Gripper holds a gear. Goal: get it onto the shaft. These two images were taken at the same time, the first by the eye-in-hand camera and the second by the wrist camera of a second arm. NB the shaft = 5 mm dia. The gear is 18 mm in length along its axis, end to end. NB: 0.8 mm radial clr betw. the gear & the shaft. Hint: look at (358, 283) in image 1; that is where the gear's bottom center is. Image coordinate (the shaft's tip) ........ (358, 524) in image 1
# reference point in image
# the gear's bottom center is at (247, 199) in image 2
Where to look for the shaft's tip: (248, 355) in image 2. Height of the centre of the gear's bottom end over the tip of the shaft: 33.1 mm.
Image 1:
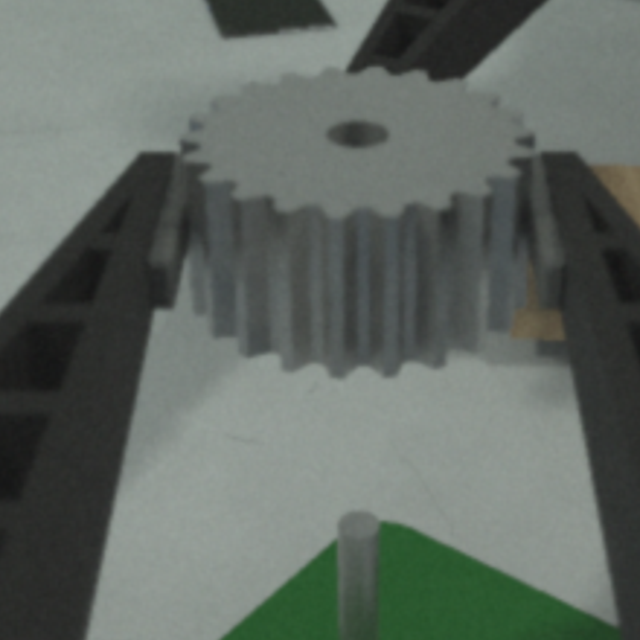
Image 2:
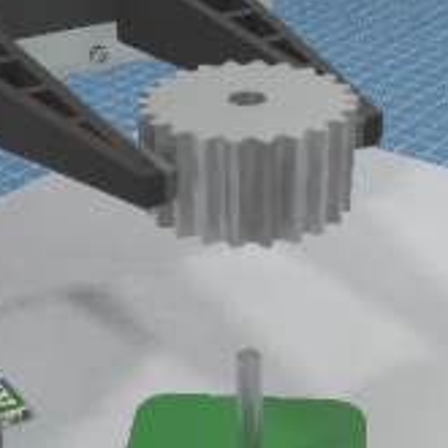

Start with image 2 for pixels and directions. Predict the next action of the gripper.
It's lined up and straight, so guide it straight on.

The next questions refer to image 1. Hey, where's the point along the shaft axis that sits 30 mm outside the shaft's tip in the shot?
(358, 307)

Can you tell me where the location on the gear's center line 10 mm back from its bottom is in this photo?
(358, 201)

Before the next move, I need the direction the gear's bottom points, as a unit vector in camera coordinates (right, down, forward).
[0.00, 0.89, 0.46]

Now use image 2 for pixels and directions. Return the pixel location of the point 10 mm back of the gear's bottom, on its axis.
(247, 144)

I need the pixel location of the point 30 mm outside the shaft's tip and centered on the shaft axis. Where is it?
(247, 215)

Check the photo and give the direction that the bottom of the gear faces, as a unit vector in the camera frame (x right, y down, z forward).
[0.01, 0.77, 0.63]

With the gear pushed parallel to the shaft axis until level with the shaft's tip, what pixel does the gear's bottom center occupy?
(248, 355)

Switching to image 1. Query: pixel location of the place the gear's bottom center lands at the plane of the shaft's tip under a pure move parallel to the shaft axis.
(358, 524)
